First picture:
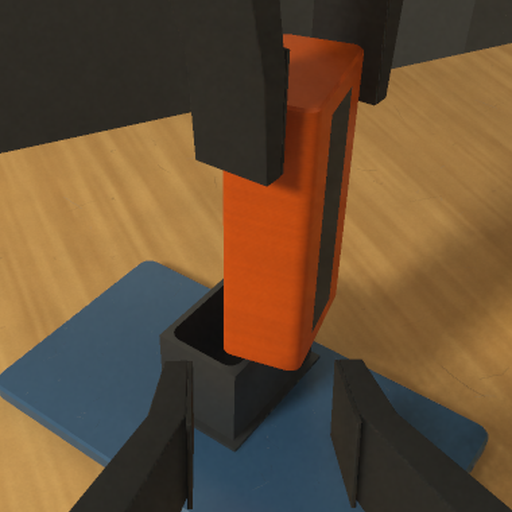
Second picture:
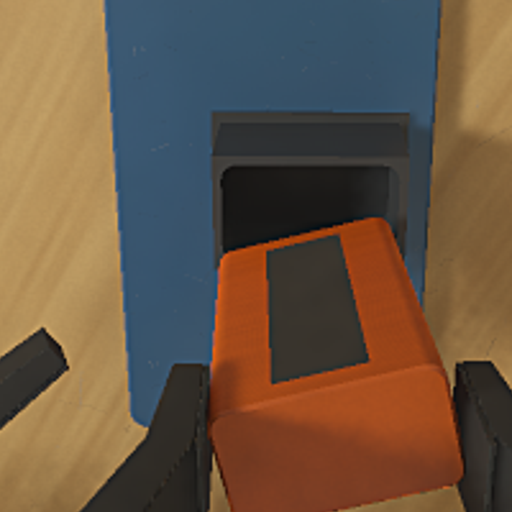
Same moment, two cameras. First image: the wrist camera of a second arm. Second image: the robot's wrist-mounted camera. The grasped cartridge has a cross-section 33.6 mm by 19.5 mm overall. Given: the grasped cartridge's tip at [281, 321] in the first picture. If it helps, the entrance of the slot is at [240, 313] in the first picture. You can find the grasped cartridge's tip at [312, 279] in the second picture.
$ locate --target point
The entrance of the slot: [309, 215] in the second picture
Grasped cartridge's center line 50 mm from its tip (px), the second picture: [330, 397]
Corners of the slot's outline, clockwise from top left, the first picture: [168, 334], [247, 263], [309, 293], [233, 369]
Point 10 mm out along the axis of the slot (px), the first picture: [241, 284]
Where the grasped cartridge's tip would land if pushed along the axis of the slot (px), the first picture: [280, 331]
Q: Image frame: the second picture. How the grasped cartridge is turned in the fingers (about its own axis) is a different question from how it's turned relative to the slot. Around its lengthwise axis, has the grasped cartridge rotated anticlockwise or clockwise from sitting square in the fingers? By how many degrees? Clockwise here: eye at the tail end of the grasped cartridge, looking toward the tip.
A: Anticlockwise, 14°
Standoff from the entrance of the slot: 3.6 mm
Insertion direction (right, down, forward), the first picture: [0.00, 0.73, 0.68]
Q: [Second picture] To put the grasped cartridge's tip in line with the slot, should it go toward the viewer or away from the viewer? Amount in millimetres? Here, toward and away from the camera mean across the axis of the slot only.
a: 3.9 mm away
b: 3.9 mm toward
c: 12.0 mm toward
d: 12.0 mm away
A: c
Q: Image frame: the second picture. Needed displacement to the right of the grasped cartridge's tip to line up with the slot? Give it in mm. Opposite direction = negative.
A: -0.4
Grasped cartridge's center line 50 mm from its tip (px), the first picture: [292, 141]
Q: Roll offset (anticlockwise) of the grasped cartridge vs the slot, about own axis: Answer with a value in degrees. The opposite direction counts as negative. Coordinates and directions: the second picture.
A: 14
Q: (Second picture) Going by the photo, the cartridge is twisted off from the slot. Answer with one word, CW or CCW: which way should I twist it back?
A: CW
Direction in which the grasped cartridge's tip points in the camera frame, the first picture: [0.01, 0.77, 0.64]
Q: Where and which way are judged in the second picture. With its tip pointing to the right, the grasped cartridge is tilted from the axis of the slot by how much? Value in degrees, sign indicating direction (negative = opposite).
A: -3
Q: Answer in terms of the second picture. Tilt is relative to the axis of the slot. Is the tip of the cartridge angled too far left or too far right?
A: Too far left
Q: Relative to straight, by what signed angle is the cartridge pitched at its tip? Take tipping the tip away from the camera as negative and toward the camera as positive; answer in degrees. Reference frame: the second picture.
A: -2°
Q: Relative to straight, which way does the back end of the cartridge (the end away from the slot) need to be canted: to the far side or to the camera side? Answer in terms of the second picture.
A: Far side
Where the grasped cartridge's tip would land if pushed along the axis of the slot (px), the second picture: [312, 272]
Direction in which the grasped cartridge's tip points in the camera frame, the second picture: [-0.01, -0.37, 0.93]
